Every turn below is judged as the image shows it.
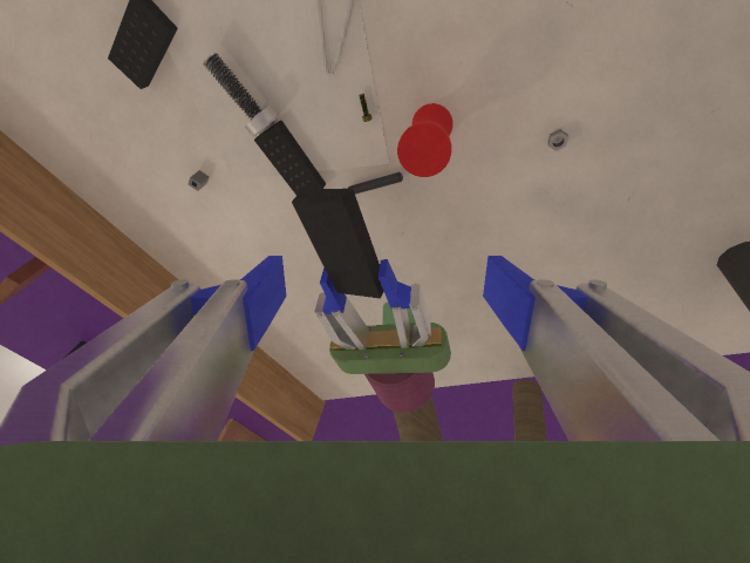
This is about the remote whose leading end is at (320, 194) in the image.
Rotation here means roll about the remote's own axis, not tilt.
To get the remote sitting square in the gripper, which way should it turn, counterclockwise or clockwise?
Counterclockwise

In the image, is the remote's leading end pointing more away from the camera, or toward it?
Toward
